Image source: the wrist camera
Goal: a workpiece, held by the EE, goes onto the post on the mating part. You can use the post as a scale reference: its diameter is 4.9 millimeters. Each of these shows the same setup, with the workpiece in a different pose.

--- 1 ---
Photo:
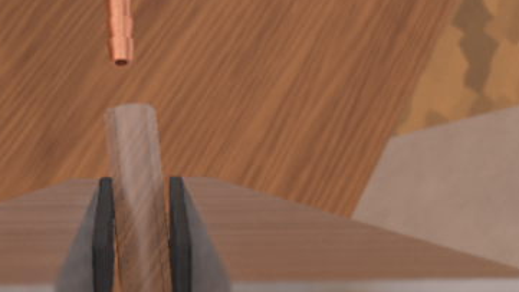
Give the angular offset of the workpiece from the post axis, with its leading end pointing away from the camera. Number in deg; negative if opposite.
-4
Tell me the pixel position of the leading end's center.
(129, 111)

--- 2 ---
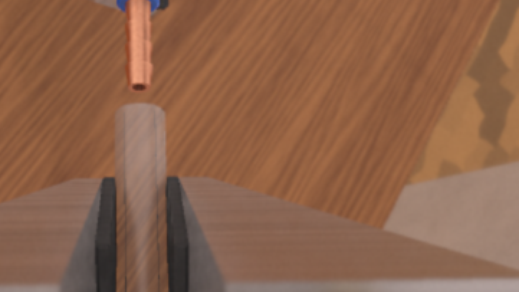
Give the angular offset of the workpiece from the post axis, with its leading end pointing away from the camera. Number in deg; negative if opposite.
0
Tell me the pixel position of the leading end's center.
(139, 112)

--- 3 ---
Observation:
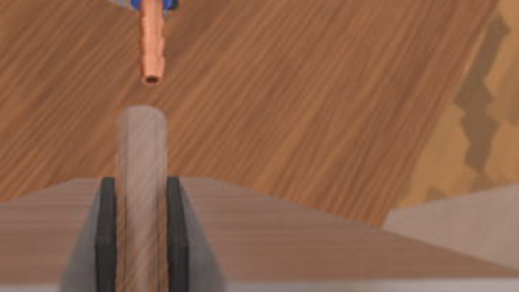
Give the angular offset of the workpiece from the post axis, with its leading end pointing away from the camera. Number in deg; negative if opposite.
8
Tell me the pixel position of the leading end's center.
(141, 118)

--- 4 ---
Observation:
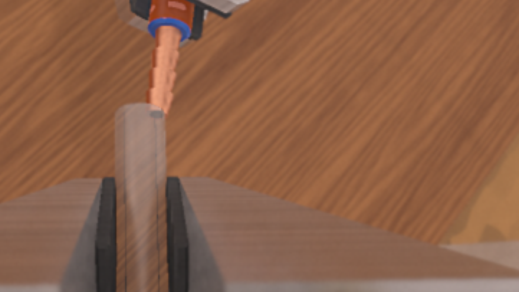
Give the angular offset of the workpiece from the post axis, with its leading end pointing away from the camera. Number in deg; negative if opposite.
-1
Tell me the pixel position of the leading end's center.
(139, 112)

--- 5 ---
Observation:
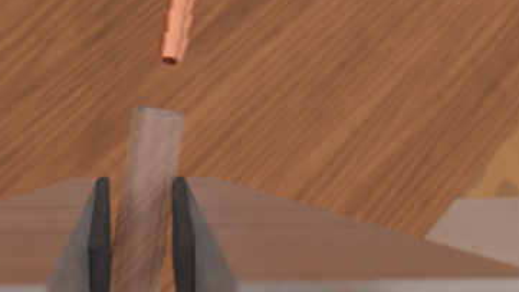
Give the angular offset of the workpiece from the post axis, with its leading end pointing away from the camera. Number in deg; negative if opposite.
-15
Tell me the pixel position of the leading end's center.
(159, 111)

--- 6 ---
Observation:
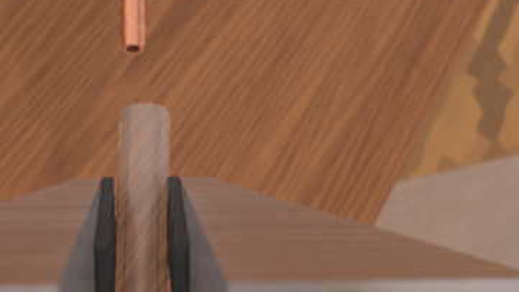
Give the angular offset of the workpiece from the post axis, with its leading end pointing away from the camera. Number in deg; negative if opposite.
0
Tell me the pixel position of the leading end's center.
(144, 112)

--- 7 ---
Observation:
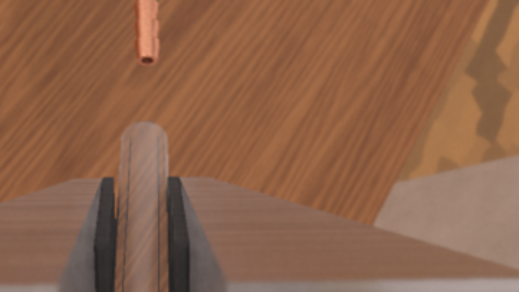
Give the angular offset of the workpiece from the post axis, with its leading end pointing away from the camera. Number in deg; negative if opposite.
32
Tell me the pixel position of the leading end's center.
(144, 139)
